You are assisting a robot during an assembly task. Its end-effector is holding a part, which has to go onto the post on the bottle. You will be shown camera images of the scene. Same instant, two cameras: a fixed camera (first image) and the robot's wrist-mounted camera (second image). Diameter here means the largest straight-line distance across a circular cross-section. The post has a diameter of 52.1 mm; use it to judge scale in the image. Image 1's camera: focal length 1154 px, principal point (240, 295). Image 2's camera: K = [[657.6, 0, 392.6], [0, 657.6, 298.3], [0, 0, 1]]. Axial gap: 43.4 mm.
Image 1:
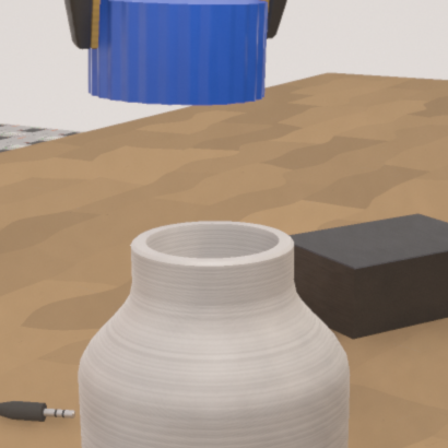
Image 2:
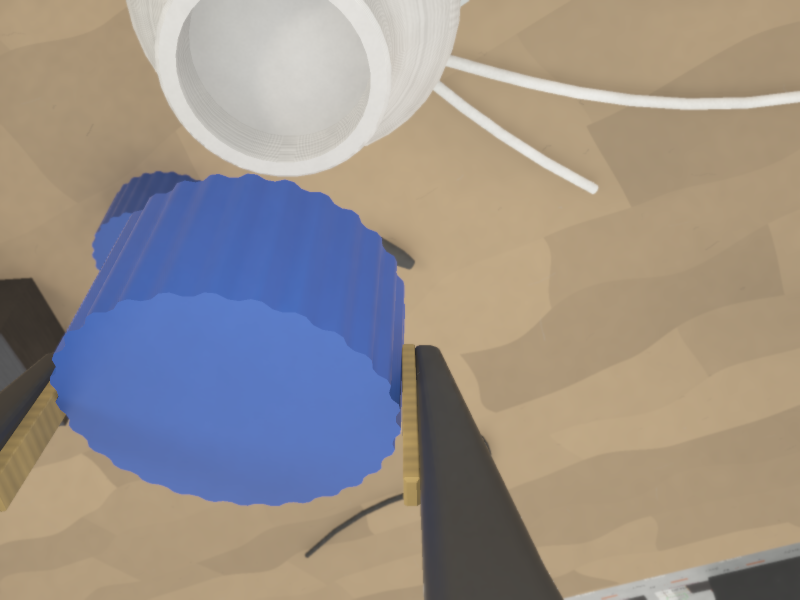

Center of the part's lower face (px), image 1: (176, 93)
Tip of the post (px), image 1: (212, 240)
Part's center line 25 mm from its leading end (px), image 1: (177, 15)
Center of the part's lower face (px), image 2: (262, 296)
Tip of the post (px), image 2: (274, 78)
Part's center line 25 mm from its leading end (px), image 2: (235, 395)
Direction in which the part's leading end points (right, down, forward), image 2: [0.04, -0.69, 0.73]
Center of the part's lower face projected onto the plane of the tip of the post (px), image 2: (287, 176)
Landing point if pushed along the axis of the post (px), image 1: (179, 223)

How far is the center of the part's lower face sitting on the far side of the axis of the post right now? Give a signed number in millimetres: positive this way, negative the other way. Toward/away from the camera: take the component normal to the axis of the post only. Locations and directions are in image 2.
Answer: 24

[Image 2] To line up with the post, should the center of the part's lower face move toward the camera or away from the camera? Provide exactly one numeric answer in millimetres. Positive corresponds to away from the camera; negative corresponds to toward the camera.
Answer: -24

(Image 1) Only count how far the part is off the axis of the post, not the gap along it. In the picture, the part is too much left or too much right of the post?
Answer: Too much left

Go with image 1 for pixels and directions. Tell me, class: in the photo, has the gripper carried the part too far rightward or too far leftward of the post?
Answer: It has carried it too far leftward.

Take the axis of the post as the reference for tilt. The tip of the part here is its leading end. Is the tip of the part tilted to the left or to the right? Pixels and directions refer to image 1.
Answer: The tip is tilted to the left.

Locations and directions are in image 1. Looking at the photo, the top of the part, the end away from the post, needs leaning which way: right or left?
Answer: left
